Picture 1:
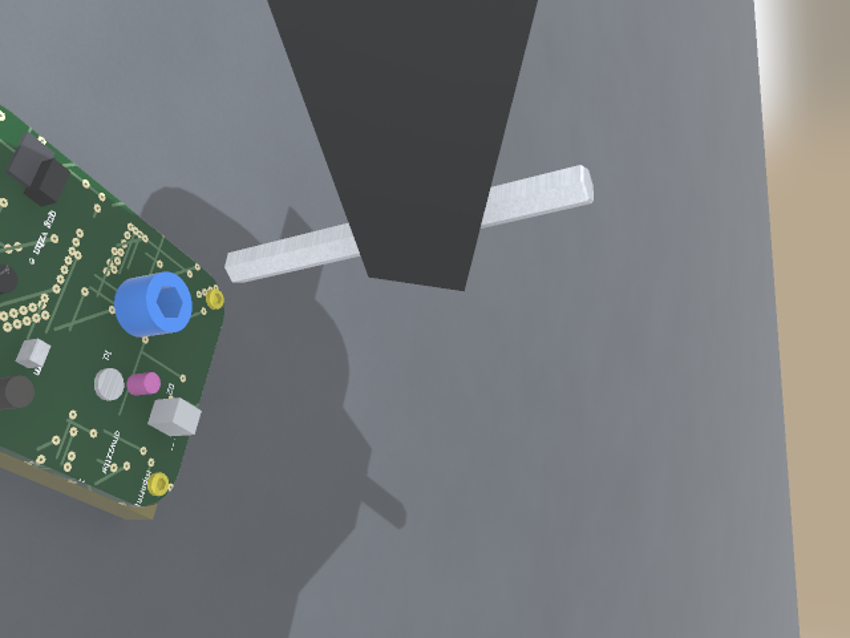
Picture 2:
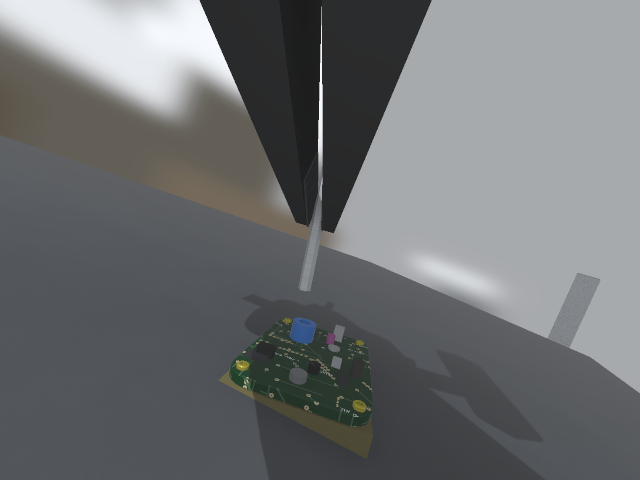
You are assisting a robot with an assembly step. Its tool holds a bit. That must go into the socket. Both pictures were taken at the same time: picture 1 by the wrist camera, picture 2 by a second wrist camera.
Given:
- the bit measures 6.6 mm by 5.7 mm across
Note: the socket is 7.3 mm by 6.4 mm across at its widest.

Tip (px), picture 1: (234, 268)
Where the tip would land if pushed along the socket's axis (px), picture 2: (296, 320)
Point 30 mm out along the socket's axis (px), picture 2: (318, 267)
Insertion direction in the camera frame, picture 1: [-0.88, 0.11, 0.46]
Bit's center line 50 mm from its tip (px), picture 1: (467, 212)
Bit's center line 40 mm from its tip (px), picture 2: (318, 215)
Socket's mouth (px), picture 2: (305, 322)
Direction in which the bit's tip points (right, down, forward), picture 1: [-0.88, 0.16, 0.44]
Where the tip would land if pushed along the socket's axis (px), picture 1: (171, 280)

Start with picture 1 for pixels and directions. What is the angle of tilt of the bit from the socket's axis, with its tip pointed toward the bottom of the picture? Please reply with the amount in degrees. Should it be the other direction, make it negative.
2

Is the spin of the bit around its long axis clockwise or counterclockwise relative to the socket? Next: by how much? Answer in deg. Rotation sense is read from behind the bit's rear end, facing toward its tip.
Counterclockwise, 1°

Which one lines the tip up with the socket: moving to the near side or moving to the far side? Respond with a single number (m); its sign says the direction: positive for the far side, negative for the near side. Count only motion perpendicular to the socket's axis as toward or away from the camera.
-0.0018

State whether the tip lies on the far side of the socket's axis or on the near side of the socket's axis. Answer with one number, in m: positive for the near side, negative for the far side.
-0.0018
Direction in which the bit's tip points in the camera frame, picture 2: [-0.19, 0.98, 0.02]
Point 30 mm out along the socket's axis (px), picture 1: (288, 281)

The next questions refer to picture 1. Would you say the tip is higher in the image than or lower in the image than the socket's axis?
Higher

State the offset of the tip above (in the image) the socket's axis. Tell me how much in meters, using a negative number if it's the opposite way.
0.0043
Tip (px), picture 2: (304, 290)
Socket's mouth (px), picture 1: (169, 302)

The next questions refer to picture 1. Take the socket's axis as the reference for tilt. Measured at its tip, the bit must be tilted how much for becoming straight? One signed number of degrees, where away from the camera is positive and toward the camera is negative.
+2°

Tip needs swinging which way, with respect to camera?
Away from the camera.
